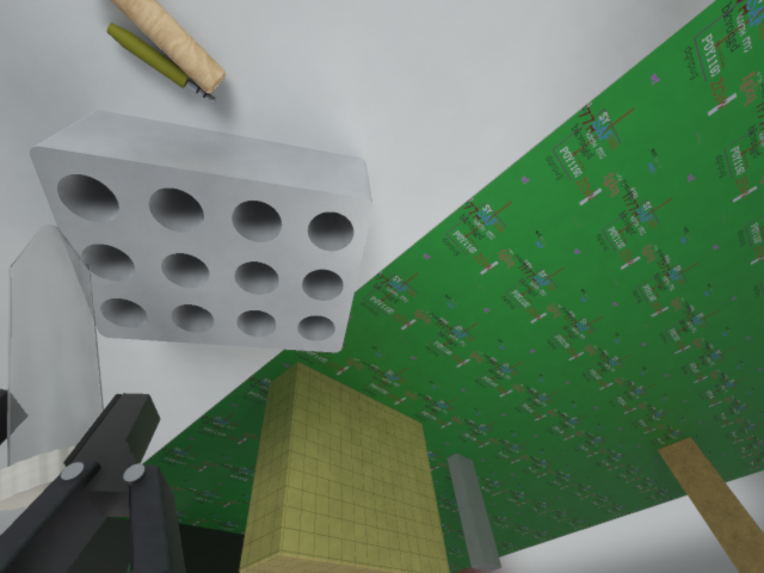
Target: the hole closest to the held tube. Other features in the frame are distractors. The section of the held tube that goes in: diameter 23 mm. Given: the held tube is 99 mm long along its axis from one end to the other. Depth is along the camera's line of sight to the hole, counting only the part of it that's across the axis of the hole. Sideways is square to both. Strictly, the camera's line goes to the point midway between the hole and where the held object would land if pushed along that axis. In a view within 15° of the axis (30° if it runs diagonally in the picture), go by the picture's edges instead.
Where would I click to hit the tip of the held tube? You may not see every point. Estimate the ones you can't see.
(49, 229)

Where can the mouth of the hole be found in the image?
(88, 199)

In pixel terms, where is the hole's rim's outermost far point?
(73, 213)

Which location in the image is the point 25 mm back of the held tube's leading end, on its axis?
(52, 281)

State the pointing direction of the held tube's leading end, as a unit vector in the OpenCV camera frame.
[-0.39, -0.84, 0.38]

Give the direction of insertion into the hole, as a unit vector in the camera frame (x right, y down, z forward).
[-0.10, -0.65, 0.75]

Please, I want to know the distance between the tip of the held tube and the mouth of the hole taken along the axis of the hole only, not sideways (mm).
25.6

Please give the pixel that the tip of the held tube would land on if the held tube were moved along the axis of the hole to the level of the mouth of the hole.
(82, 199)

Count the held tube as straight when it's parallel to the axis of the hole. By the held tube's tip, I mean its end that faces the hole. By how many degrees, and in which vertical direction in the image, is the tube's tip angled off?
29° up

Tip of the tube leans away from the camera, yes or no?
Yes

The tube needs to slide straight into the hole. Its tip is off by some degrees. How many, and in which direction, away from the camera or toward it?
3 degrees, away from the camera.

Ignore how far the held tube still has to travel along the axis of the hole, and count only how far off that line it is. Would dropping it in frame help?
Yes

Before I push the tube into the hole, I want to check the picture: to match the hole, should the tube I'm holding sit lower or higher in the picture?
lower

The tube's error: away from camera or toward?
Away from the camera.
